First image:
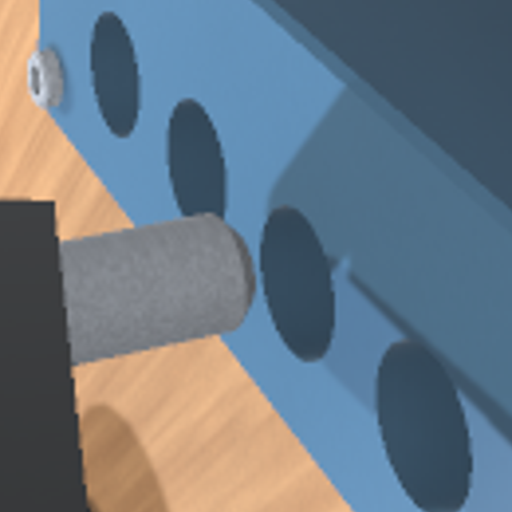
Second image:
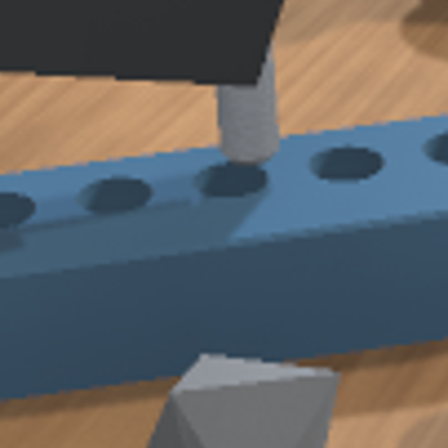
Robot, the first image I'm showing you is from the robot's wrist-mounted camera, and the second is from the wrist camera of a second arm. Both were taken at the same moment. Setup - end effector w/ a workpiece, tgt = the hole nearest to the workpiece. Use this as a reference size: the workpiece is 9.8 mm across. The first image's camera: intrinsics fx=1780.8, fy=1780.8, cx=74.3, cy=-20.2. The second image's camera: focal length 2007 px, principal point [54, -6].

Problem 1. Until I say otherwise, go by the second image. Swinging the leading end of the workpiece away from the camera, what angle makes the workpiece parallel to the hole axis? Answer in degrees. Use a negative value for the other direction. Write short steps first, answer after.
Leading end at [250, 157]
10 mm back along its center line: [246, 101]
If it were straight, that would be at [246, 102]
The difference has a component of 0.9 px further from the camera
At about 2.61 px/mm, that's 0.9 / 2.61 = 0.3 mm
Its back end leans asin(0.3 / 10) = 2° that way, so its leading end points nearer to the camera
So: +2
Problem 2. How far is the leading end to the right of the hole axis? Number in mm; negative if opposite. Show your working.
Leading end at [250, 157], hole at [230, 179]
Gap along the axis ≈ 3.4 mm
Pushed straight in, it lands at [252, 176]
Its miss has a component of 21.9 px to the right
Scale that way ≈ 6.07 px/mm
Offset = 21.9 / 6.07 = 3.6 mm
So: +3.6
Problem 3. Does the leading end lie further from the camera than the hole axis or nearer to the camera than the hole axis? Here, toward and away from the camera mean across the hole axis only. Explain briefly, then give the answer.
The second image: leading end at [250, 157], hole at [230, 179]
The first image: leading end at [238, 268], hole at [296, 283]
Let g be the gap along the axis, d the offset away from the second image's camera, and s the offset to the right in the second image
s ≈ 3.6 mm
In the second image it looks 3.3 mm out along the axis: 0.89 g + 0.45 d = 3.3
In the first image it looks -2.1 mm across the axis (down is positive): 0.71 d - 0.7 s = -2.1
Solving: g = 3.4 mm, d = 0.6 mm
So: further
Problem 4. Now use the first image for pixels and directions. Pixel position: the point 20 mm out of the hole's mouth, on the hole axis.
[66, 325]
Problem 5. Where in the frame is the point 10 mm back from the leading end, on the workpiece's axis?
[126, 291]
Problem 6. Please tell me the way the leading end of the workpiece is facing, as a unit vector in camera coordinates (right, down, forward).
[0.93, -0.13, 0.33]
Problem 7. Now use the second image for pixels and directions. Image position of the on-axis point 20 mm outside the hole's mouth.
[221, 68]
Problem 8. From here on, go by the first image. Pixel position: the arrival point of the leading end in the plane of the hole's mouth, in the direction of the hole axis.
[275, 261]
